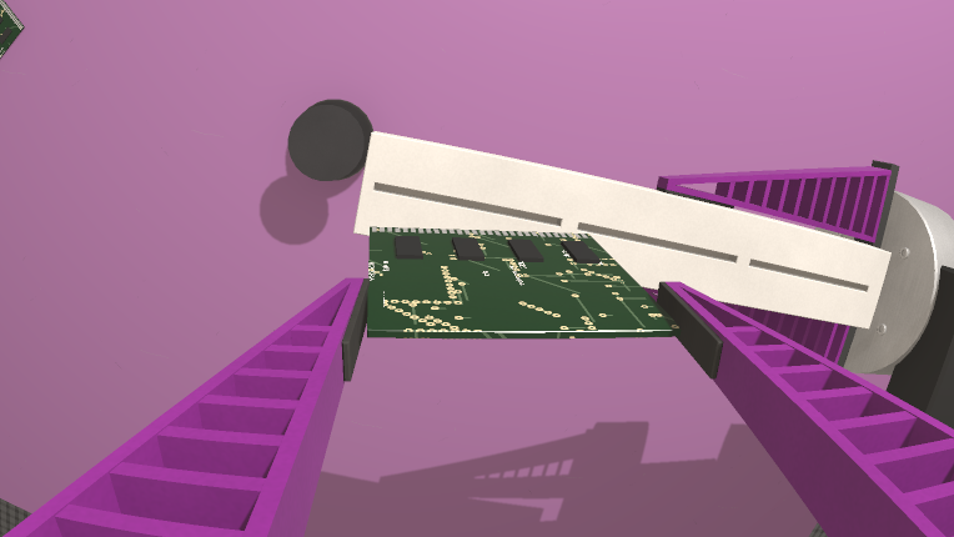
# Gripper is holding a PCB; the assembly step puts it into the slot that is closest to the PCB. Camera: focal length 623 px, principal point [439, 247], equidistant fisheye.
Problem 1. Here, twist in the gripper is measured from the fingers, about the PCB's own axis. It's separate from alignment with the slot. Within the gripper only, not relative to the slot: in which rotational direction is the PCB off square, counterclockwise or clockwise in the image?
Clockwise
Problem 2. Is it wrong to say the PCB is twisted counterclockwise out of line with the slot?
No
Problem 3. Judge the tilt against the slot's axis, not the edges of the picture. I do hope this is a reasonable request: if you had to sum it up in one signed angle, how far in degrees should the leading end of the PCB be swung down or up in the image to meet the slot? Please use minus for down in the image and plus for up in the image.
-7°
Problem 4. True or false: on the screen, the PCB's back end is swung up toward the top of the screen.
False
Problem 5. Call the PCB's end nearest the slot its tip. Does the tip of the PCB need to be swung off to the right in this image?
Yes.
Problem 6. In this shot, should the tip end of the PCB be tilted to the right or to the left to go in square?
It should be tilted to the right.
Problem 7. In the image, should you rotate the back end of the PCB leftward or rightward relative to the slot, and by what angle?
Leftward, 4°
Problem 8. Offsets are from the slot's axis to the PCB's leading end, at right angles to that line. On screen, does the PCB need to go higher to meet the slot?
Yes
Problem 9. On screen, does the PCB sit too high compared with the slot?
No
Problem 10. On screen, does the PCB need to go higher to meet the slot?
Yes
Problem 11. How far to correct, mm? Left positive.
1 mm
